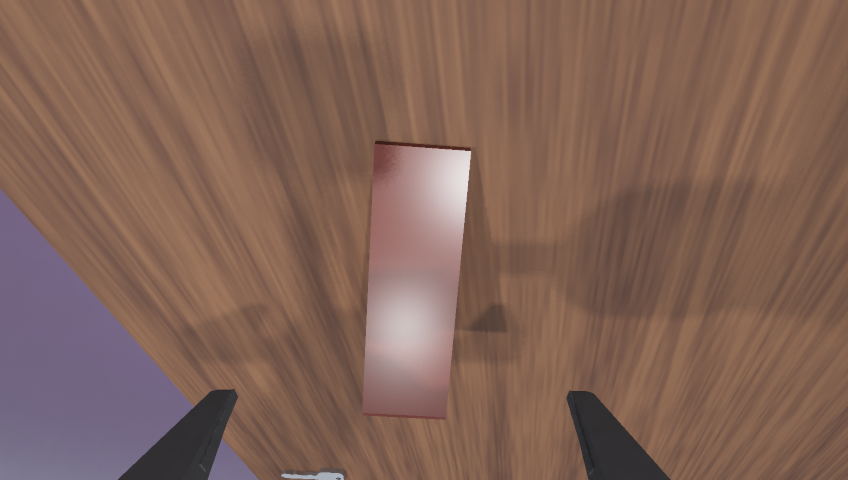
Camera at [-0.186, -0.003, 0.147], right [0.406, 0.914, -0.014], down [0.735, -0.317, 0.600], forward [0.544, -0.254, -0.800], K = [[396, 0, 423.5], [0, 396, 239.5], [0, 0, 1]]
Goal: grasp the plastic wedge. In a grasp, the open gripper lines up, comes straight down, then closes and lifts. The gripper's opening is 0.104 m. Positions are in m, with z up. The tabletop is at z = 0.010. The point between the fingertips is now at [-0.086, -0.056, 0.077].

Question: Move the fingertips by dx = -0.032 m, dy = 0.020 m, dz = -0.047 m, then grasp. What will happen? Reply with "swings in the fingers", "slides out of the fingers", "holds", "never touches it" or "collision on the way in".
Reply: never touches it

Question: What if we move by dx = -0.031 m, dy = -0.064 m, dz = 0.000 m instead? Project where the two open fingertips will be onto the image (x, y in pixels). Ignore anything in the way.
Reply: [8, 385] and [337, 386]

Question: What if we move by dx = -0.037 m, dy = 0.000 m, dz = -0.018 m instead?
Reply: [179, 273] and [524, 273]
